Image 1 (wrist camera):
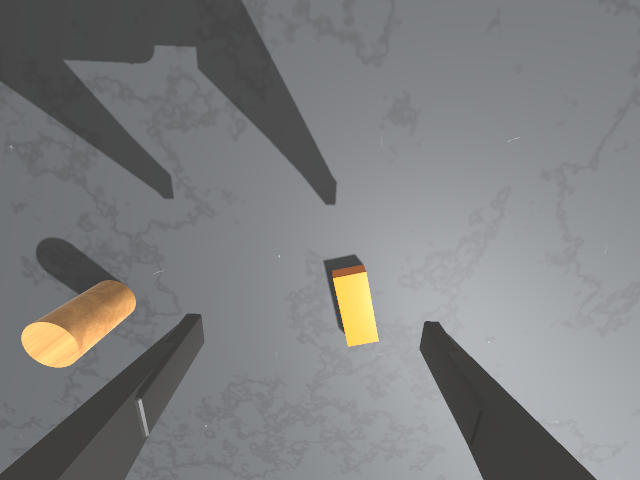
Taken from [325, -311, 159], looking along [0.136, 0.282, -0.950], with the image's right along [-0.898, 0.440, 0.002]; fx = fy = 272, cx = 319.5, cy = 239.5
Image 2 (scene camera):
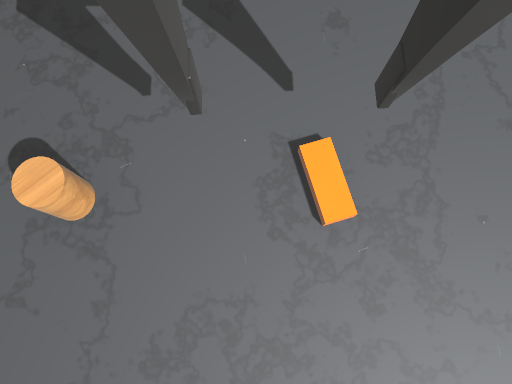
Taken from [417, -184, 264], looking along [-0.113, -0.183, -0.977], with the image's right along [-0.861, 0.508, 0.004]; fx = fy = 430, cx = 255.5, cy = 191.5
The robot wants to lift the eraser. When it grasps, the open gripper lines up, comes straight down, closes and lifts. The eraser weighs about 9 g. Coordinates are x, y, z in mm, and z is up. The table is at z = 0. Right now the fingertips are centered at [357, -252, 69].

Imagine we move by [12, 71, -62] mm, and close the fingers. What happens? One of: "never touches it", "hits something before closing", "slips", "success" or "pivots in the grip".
never touches it

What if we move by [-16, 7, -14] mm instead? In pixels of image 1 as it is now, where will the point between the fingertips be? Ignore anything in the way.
[352, 309]

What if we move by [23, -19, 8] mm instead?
[232, 328]

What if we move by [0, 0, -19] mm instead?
[313, 305]

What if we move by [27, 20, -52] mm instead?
[290, 318]

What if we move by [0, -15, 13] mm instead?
[291, 321]

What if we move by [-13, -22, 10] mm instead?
[317, 286]

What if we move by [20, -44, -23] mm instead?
[228, 238]

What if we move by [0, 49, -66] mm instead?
[347, 324]
